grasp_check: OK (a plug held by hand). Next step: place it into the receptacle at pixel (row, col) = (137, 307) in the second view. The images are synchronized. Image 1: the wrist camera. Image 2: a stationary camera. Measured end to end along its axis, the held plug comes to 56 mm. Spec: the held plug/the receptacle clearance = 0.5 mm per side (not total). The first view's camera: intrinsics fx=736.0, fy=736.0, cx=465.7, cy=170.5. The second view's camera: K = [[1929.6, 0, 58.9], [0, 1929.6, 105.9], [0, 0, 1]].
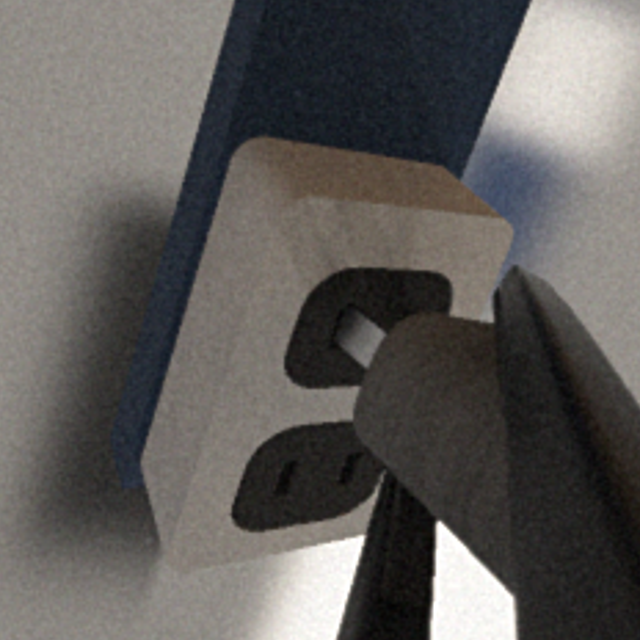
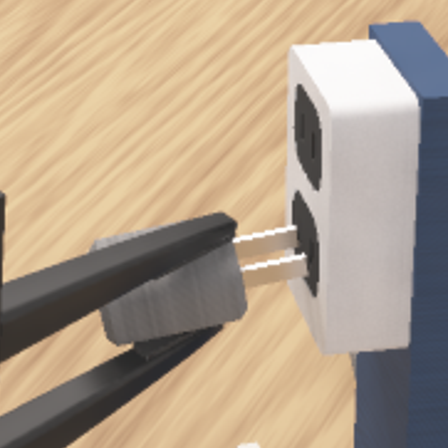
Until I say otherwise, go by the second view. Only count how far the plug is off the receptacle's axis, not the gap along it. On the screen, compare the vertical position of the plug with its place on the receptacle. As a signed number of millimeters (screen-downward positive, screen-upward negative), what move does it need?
-29.6 mm
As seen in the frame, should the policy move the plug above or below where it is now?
Above
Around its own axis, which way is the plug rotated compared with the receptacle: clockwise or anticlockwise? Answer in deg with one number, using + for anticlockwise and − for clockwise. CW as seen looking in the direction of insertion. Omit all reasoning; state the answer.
-9
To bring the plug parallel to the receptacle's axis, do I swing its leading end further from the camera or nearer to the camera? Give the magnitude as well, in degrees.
8° further
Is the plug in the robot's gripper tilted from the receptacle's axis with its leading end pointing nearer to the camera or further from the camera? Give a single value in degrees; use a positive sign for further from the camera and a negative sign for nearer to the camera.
-8
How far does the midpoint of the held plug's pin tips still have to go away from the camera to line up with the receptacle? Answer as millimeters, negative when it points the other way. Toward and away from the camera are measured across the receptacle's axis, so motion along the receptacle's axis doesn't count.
-14.3
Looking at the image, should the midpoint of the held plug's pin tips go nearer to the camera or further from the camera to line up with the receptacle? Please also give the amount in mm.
14.3 mm nearer
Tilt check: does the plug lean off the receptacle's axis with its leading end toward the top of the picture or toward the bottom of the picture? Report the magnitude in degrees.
7° up
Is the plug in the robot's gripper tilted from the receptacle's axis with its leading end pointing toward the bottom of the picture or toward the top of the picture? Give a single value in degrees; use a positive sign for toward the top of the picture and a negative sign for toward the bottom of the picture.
7
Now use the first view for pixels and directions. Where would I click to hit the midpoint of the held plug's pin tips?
(373,324)
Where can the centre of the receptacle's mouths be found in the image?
(318,474)
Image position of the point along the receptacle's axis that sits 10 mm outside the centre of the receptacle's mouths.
(339,517)
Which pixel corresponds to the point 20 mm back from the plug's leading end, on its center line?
(444,381)
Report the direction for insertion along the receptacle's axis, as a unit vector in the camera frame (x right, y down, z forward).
[-0.52, -0.42, 0.74]
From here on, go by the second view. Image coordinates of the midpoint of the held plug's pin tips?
(302,249)
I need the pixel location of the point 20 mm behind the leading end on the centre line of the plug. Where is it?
(229,265)
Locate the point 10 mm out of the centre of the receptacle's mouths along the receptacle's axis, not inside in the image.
(270,140)
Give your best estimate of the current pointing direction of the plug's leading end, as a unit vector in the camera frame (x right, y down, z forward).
[0.98, -0.21, -0.03]
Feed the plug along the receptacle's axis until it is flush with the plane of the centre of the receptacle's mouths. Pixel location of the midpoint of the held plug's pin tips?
(306,249)
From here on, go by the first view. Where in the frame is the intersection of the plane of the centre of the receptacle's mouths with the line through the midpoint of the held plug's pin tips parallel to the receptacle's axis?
(371,321)
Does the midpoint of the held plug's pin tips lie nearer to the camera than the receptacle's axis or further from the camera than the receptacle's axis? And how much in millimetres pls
25.5 mm nearer
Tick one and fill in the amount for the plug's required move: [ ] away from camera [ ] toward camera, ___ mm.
Away from camera, 25.5 mm
